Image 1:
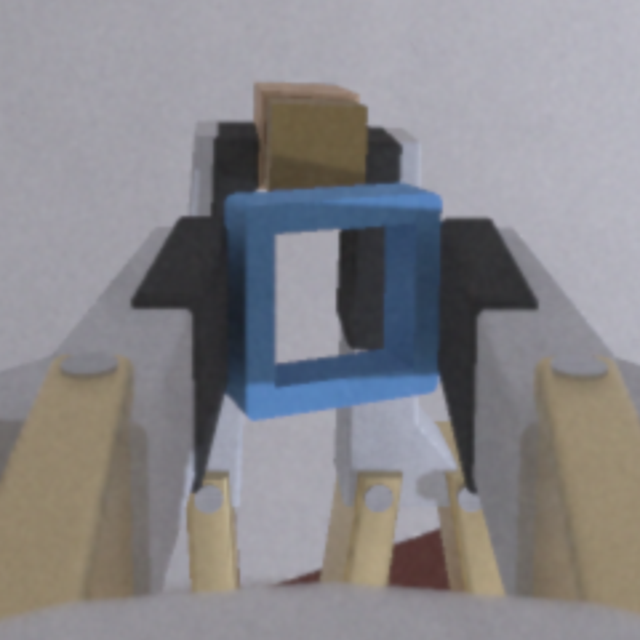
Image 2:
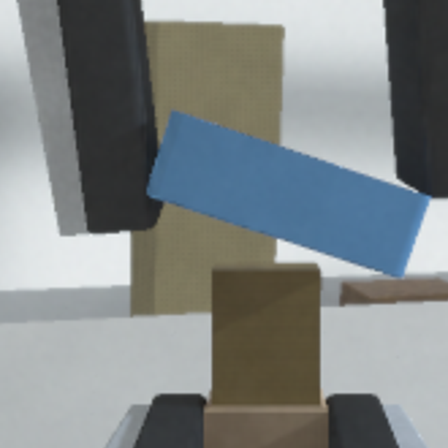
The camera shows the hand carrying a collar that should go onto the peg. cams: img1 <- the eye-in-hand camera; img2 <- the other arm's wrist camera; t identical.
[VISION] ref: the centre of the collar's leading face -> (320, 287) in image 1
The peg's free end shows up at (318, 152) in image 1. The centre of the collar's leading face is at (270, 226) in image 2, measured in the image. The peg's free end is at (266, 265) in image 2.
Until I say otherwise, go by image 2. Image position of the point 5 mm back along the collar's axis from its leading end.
(284, 183)
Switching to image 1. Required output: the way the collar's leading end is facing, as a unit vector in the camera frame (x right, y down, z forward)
[-0.42, -0.10, 0.90]
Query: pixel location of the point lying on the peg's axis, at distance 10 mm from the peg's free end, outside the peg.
(325, 160)
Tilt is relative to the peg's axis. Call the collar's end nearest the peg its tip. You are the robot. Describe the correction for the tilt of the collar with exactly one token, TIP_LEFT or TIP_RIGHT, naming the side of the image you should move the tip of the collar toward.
TIP_RIGHT
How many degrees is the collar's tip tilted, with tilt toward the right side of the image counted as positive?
-18°
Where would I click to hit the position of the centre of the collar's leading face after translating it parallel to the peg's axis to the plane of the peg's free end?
(316, 278)
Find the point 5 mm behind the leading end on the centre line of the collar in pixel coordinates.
(335, 296)
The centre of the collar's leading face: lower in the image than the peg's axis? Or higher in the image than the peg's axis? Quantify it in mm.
Lower, 17 mm
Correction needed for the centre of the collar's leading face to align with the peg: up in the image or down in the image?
Up
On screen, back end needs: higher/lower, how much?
Higher, 2°
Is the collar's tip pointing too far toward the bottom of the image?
No
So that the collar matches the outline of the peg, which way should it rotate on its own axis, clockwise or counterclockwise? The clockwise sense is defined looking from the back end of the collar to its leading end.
Clockwise
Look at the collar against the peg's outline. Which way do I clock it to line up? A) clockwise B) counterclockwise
A
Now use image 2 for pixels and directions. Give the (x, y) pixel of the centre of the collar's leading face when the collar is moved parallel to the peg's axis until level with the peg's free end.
(270, 279)
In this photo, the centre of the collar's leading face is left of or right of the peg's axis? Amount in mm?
0 mm
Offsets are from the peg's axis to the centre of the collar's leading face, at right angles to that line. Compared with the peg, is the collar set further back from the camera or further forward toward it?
Further forward
